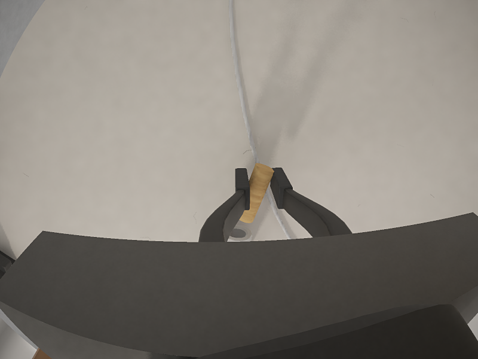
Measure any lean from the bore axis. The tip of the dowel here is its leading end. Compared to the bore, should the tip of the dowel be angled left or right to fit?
Right.

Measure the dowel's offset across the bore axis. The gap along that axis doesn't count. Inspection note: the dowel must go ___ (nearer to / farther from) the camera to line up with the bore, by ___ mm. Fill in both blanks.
Farther from, 2 mm

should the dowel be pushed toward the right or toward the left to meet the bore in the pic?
toward the left

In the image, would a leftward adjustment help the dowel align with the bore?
Yes

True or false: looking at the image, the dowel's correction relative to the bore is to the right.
False
